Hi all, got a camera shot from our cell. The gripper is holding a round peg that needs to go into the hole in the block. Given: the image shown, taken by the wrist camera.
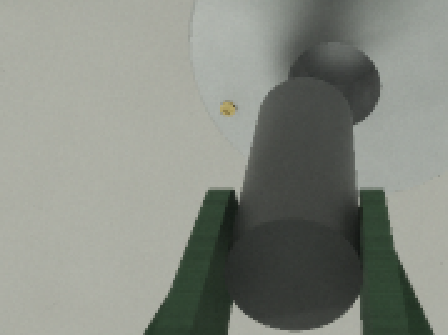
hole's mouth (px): (333, 87)
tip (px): (305, 121)

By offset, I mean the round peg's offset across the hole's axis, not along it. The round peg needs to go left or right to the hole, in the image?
Right

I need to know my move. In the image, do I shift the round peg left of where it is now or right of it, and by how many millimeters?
Right of it, 7 mm
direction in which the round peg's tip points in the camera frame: [0.00, -0.48, 0.88]
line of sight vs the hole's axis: 24.4°
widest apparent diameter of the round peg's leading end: 94 px
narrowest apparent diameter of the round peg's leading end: 86 px
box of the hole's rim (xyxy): [286, 42, 381, 129]
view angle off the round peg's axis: 24.3°

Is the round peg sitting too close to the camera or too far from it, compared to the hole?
Too far

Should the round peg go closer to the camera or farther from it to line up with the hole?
Closer
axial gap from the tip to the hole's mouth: 20 mm

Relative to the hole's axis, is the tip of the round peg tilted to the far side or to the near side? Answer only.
far side
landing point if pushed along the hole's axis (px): (310, 91)
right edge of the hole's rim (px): (380, 93)
